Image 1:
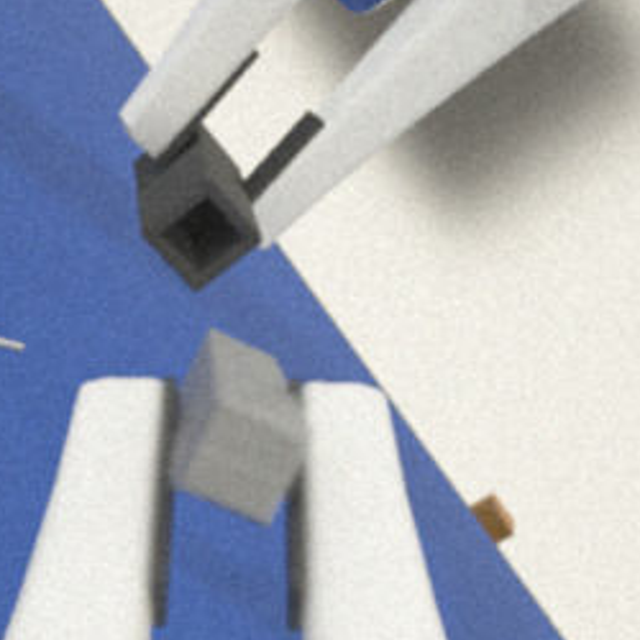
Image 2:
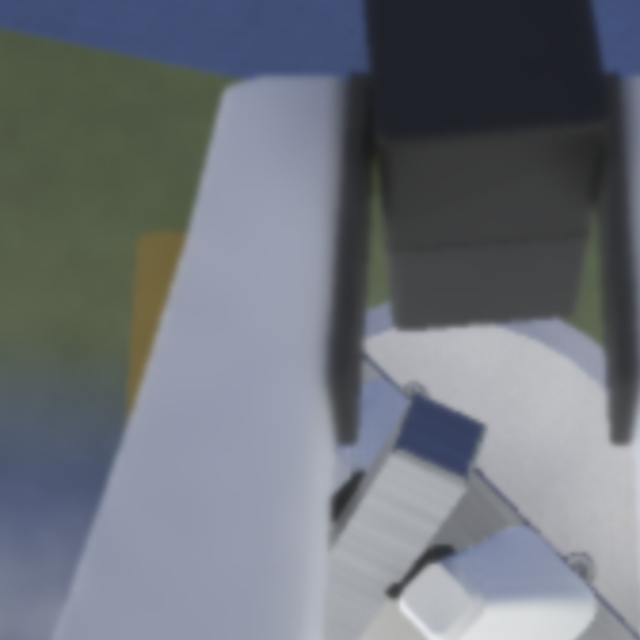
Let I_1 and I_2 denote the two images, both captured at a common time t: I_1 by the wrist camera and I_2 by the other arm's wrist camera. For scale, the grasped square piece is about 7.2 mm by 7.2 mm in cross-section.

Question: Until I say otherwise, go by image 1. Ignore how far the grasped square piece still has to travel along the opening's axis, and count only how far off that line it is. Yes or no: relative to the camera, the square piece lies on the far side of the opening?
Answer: No
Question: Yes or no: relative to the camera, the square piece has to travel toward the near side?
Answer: No
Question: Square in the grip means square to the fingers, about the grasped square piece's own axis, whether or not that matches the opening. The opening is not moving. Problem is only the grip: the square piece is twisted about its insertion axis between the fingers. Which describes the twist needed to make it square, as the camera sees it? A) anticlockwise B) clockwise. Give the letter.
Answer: A
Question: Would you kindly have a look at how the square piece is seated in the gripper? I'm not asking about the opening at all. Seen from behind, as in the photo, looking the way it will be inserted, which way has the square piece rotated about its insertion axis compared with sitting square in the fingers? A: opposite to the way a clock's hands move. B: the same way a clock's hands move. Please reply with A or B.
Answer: B
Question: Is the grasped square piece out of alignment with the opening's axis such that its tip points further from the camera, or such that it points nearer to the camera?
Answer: further
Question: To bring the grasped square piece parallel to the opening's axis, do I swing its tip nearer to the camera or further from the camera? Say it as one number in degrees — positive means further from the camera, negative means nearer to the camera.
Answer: -24.3
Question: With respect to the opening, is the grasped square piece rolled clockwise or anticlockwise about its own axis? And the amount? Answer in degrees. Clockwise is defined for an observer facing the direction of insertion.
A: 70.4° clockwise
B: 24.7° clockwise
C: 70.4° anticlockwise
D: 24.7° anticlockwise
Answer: D
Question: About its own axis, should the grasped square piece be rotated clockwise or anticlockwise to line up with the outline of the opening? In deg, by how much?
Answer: 24.7° clockwise
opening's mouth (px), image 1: (202, 237)
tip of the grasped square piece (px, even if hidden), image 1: (226, 374)
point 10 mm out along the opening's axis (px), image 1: (210, 274)
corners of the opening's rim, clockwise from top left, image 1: (160, 235), (207, 197), (244, 240), (198, 276)
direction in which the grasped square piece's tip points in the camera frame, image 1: [-0.03, -0.25, 0.97]
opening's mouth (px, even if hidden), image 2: (476, 244)
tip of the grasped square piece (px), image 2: (442, 436)
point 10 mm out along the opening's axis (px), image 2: (474, 305)
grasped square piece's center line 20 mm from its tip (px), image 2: (372, 543)
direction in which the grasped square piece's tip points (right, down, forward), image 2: [0.36, -0.62, -0.70]
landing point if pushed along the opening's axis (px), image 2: (438, 257)
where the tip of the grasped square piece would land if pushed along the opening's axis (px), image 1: (194, 220)
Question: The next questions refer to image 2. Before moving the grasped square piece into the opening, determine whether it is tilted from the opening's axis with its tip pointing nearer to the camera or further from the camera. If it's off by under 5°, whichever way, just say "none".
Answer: further
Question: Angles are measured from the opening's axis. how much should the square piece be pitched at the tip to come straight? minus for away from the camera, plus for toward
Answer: +14.0°
